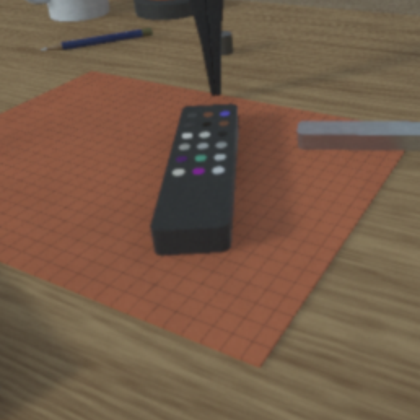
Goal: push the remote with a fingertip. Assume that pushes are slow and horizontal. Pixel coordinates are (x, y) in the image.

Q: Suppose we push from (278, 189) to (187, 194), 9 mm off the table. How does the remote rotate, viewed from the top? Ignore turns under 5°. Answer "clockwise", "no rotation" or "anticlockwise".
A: clockwise

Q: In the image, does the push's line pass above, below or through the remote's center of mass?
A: Below it

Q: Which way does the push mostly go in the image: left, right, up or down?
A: left
